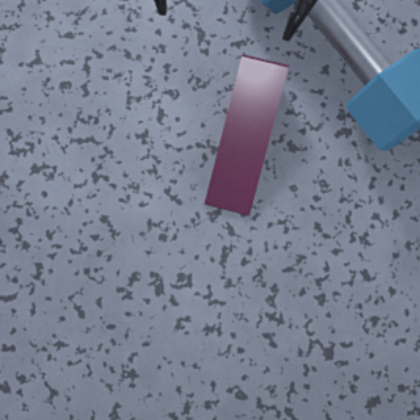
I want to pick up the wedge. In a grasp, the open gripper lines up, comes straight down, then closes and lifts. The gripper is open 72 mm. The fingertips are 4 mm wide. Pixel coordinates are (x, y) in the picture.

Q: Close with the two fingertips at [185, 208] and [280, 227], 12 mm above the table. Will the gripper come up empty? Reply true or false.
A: true
